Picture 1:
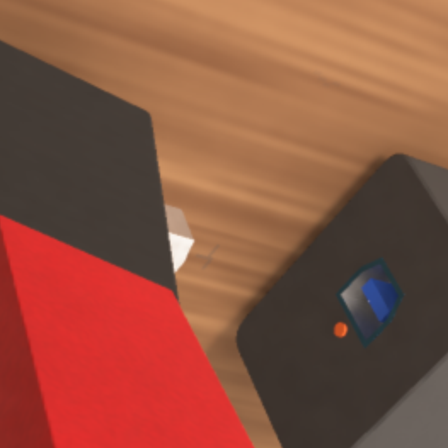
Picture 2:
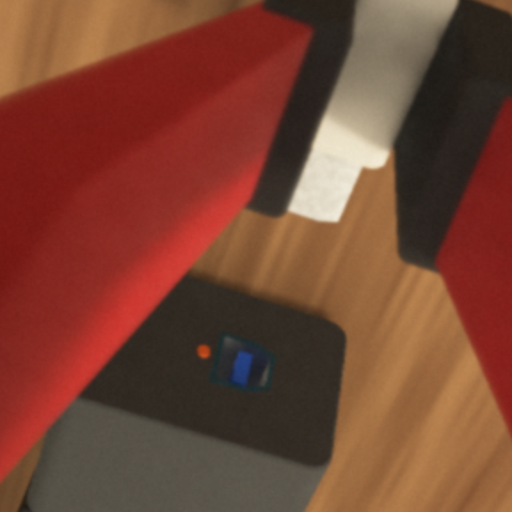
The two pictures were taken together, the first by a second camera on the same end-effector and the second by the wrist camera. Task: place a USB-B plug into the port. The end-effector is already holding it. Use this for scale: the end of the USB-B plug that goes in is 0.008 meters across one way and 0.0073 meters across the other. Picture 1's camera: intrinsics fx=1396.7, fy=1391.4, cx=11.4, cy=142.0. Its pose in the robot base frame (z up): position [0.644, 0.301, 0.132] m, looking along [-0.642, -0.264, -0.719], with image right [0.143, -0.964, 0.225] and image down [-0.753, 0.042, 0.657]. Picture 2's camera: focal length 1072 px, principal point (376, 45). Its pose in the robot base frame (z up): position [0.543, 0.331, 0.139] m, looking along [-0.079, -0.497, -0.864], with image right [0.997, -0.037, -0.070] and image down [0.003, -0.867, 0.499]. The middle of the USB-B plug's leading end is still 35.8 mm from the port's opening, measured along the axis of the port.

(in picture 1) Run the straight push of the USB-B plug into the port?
Yes. It's lined up and straight, so push it straight in.
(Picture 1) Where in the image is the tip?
(173, 244)
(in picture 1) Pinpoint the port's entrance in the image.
(371, 298)
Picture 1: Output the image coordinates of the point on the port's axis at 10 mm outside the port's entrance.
(319, 284)
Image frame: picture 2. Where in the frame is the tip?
(315, 203)
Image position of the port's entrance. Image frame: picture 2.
(244, 364)
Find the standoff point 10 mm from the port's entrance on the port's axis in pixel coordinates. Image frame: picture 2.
(262, 322)
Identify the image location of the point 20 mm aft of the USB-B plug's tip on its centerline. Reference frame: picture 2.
(362, 92)
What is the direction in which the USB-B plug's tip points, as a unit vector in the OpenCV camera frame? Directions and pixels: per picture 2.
[-0.34, 0.82, 0.46]
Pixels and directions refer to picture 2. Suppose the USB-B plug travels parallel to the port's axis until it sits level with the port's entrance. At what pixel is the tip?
(245, 364)
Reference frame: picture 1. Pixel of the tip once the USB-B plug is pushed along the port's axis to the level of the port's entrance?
(372, 297)
